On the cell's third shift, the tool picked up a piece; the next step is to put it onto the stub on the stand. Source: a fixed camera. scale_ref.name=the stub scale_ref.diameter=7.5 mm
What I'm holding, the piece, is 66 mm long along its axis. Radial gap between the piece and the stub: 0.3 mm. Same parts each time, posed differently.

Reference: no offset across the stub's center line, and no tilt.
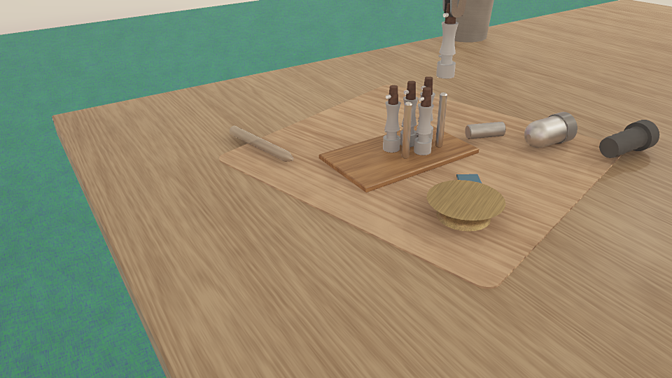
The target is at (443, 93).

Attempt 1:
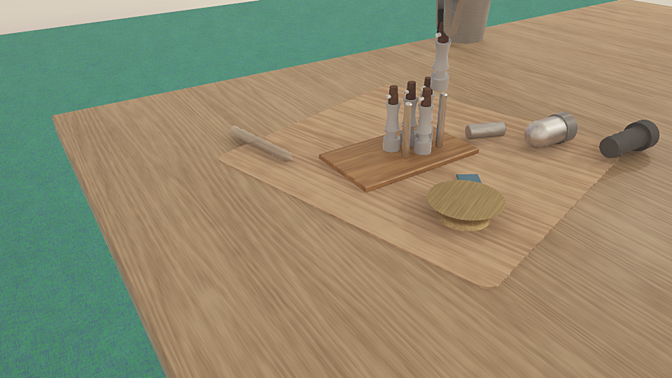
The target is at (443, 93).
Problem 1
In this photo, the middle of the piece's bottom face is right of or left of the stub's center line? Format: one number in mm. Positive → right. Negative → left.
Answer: -4.9
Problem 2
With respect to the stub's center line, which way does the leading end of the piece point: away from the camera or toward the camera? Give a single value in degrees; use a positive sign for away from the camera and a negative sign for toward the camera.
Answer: +14.6
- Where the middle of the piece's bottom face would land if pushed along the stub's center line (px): (438, 92)
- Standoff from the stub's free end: 5.6 mm

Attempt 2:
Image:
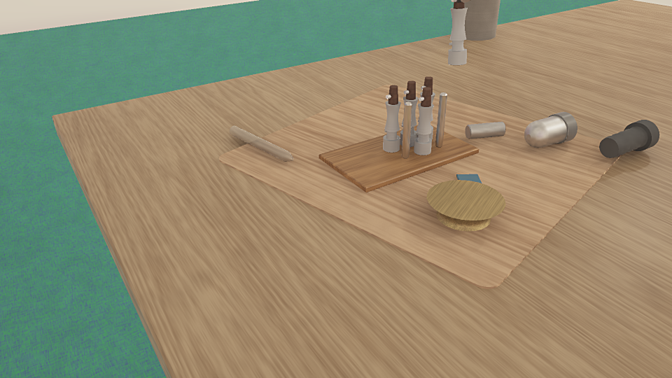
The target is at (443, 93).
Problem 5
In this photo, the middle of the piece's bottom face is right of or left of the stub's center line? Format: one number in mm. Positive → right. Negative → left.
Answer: +9.9
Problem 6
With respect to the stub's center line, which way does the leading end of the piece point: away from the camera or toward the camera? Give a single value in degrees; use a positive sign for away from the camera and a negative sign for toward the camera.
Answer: -6.0
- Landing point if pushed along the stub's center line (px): (454, 93)
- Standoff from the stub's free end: 29.5 mm

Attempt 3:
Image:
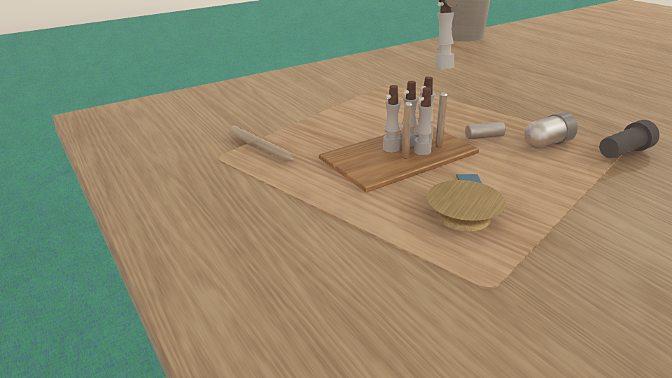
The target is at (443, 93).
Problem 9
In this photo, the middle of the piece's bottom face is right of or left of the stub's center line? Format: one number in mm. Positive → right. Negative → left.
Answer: -1.0
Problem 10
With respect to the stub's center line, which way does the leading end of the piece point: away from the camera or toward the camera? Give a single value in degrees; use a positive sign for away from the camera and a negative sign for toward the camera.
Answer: -7.7
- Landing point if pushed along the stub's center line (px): (442, 94)
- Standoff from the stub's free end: 26.2 mm

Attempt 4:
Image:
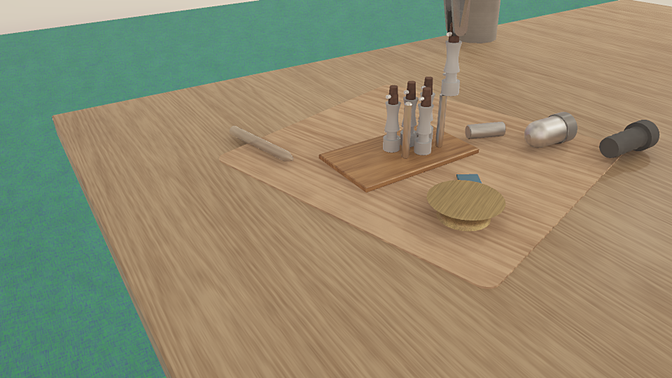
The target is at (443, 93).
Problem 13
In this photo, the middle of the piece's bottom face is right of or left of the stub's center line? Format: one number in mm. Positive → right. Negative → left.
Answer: +5.9
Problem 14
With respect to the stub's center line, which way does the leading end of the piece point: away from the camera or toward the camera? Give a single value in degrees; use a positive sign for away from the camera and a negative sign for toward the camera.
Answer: -2.3
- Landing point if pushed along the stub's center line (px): (449, 94)
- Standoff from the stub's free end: 0.5 mm

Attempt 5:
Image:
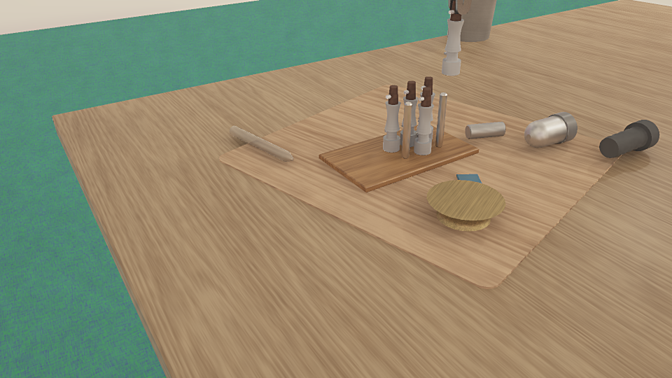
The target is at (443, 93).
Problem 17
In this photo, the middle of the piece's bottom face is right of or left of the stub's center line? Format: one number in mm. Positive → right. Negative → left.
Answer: +4.7
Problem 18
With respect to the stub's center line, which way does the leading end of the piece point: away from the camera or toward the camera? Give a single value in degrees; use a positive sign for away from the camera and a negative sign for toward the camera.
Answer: 0.0
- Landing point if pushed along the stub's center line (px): (448, 92)
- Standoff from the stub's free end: 19.6 mm

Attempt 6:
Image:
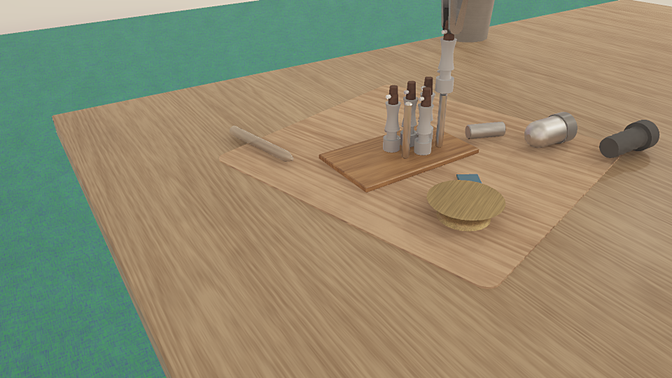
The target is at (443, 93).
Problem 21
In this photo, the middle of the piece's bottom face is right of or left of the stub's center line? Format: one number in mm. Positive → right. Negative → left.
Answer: 0.0
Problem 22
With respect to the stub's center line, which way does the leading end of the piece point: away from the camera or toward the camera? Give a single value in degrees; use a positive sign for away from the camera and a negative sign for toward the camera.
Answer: +0.1
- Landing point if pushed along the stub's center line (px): (443, 93)
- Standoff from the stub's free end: 2.8 mm

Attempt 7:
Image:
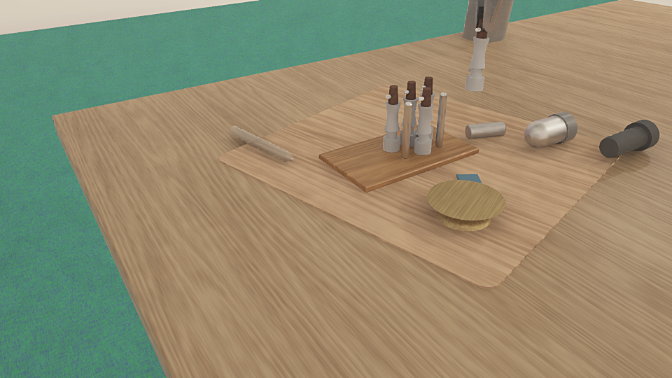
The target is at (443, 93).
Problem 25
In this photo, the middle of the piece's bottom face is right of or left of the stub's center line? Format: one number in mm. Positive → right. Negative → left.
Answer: +28.0
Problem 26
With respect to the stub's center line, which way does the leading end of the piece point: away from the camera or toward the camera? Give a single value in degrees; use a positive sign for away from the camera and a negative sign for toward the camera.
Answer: -5.5
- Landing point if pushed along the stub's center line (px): (473, 90)
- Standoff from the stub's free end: 1.0 mm
